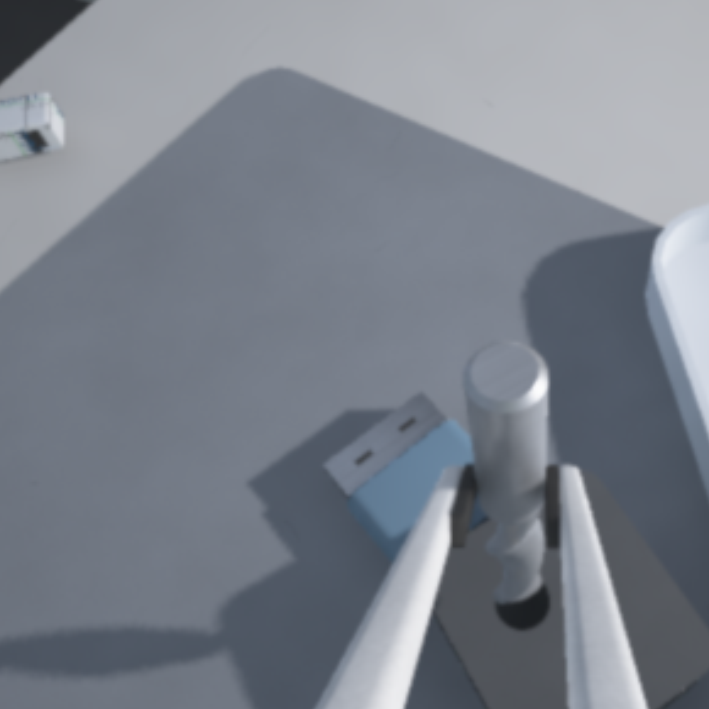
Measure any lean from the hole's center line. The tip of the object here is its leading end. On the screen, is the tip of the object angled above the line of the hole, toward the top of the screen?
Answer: No
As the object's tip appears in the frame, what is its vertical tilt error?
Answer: Tip tilted down
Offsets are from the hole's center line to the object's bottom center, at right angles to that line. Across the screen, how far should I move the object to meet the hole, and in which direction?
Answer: 1 mm to the right
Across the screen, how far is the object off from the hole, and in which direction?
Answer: 1 mm to the left
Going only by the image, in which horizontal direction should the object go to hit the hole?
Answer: Rightward
